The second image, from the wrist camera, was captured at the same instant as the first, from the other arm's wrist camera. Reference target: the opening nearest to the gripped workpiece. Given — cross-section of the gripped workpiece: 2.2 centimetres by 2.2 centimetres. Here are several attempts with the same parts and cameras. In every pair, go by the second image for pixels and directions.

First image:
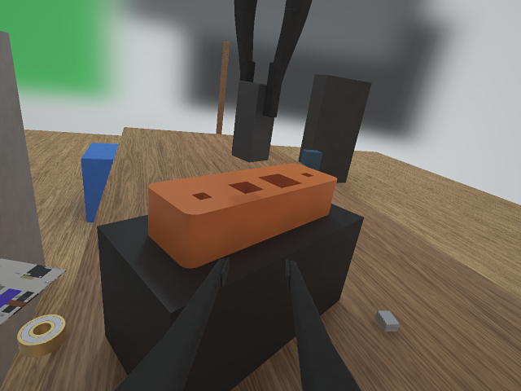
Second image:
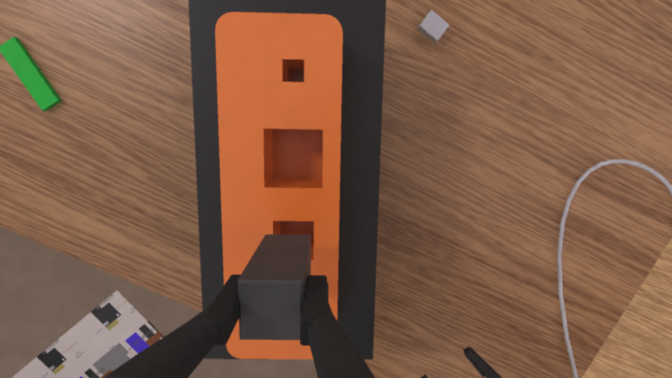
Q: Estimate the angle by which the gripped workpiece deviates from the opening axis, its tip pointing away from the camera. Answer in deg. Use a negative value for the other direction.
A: 0

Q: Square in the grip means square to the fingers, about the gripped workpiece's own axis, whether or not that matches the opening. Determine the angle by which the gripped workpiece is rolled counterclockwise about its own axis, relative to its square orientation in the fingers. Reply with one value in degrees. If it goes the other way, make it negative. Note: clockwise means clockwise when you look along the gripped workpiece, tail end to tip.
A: 0

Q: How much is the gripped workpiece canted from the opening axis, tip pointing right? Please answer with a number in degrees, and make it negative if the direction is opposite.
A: 0

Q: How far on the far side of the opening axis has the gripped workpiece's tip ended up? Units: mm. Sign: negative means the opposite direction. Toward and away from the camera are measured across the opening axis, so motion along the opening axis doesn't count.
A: 0.0
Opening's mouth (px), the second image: (293, 240)

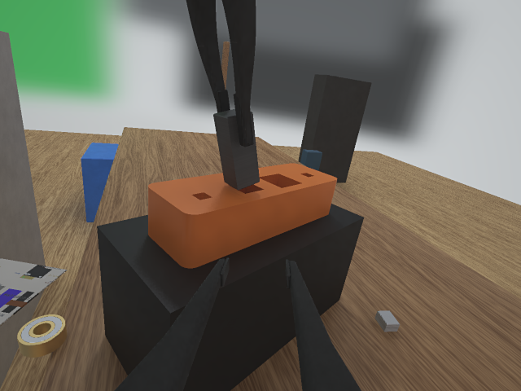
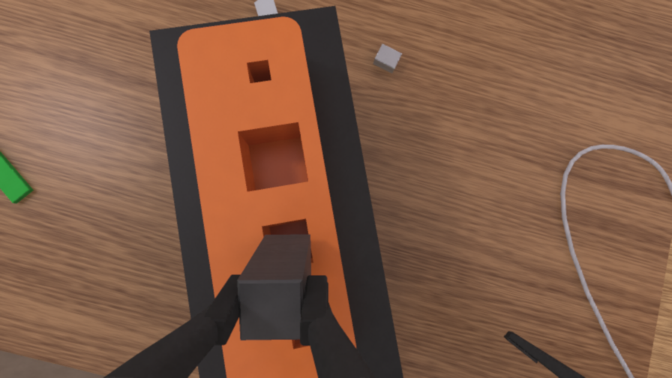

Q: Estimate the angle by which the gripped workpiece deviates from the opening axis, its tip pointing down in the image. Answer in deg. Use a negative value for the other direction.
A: -15

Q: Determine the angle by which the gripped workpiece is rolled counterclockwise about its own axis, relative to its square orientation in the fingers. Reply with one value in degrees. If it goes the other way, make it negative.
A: 1

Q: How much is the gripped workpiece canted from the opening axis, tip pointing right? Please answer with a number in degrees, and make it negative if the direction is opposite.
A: 2

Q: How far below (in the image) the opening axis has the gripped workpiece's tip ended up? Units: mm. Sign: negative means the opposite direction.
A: 5.3
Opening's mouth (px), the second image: (287, 244)
